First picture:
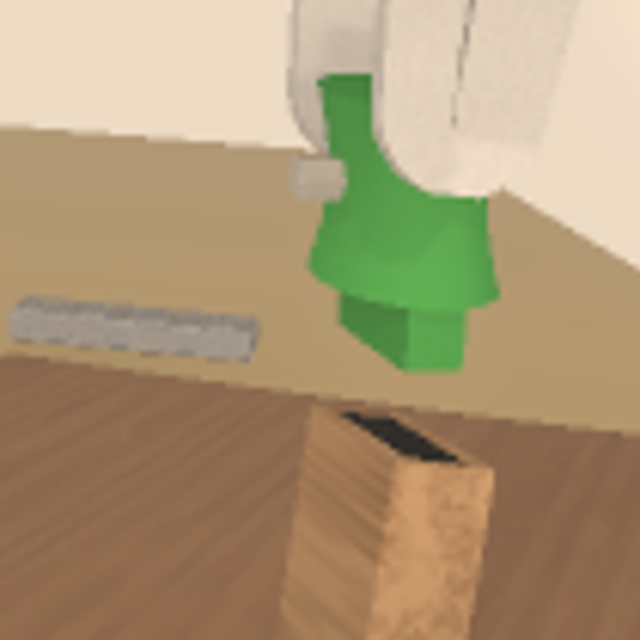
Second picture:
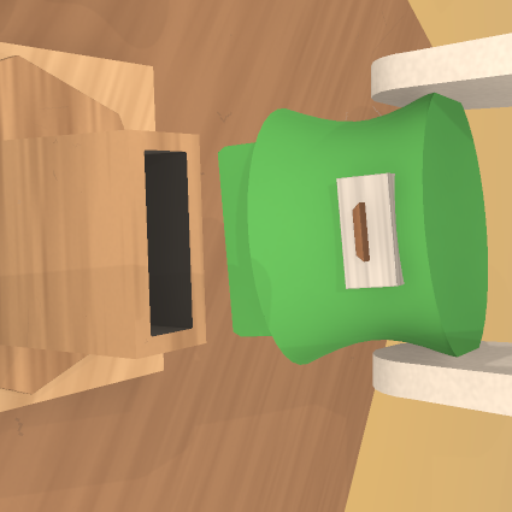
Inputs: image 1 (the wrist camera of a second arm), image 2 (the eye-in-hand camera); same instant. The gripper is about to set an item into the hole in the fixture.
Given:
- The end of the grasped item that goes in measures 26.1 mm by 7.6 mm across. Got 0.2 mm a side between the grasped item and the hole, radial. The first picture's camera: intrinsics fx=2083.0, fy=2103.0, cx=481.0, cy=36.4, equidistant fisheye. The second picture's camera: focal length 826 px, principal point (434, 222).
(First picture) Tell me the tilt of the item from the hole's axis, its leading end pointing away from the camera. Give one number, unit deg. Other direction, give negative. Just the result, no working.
6

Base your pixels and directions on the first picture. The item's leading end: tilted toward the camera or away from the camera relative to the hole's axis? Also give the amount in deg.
away, 6°

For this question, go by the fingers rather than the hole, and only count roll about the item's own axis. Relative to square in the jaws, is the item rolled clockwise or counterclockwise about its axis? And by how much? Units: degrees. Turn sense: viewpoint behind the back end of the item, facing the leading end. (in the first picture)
counterclockwise, 2°

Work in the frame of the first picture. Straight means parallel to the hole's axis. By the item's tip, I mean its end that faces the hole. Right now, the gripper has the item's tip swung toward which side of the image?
Right

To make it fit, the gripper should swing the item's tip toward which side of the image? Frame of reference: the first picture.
Left

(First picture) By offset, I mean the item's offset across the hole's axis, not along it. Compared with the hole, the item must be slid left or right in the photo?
Right

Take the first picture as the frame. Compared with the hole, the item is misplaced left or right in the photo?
Left

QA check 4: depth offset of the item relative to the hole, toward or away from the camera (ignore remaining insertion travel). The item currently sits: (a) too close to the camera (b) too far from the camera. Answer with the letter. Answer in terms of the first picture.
a
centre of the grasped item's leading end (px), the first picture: (397, 347)
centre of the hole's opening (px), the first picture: (399, 436)
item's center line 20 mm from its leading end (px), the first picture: (406, 192)
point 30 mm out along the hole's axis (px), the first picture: (436, 206)
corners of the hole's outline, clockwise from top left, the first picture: (336, 411), (391, 416), (467, 463), (407, 459)
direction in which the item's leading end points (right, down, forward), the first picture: [-0.07, 0.99, 0.10]
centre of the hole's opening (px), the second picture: (169, 241)
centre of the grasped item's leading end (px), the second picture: (240, 240)
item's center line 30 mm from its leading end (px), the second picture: (438, 224)
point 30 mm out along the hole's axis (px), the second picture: (337, 243)
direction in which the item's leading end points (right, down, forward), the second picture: [-0.93, 0.08, 0.37]
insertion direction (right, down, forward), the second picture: [-0.87, 0.01, 0.48]
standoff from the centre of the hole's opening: 12 mm
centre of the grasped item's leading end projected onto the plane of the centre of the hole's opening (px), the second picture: (181, 240)
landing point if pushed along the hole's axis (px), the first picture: (382, 435)

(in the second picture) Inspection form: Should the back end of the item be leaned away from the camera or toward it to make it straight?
The back end should be leaned 7° toward the camera.

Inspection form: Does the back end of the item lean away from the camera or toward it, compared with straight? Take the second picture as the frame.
The back end leans 7° away from the camera.
